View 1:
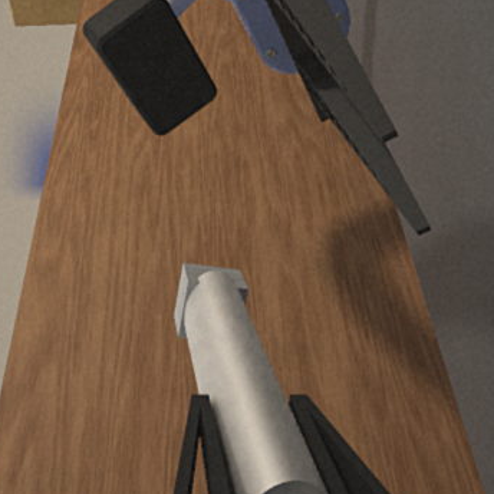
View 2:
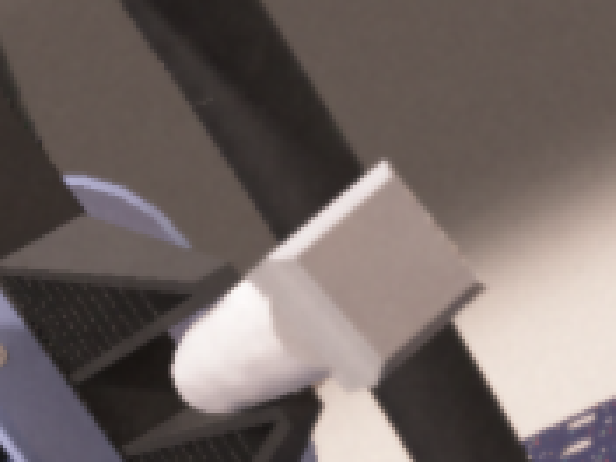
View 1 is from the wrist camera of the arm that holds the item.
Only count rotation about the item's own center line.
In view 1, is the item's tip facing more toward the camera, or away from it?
away
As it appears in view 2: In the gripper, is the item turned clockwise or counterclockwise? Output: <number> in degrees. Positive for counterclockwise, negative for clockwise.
8
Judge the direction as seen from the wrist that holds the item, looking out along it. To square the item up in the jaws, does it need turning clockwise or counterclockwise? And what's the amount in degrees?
counterclockwise, 8 degrees
